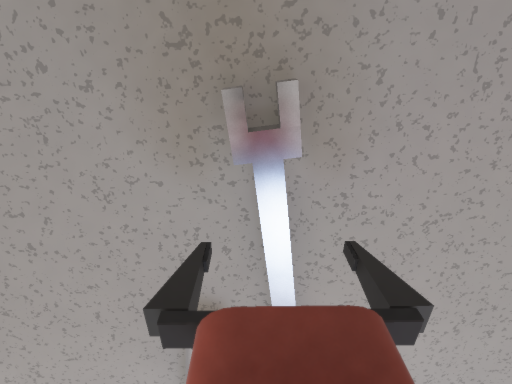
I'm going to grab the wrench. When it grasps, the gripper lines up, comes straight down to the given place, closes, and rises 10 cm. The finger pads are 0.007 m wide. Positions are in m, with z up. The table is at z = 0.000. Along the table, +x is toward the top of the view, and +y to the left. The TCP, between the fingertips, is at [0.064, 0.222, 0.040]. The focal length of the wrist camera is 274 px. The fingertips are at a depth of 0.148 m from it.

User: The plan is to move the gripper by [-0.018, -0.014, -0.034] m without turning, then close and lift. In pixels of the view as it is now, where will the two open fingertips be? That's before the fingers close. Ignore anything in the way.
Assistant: [241, 237] and [345, 236]

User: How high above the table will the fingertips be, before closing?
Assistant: 0.006 m

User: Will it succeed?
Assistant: Yes

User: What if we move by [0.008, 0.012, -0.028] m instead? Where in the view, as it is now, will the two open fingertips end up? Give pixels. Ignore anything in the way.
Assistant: [196, 209] and [311, 208]

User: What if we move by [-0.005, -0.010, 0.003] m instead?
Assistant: [229, 256] and [361, 255]

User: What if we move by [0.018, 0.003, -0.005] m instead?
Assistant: [204, 213] and [339, 212]

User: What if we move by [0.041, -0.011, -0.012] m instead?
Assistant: [230, 166] and [368, 165]
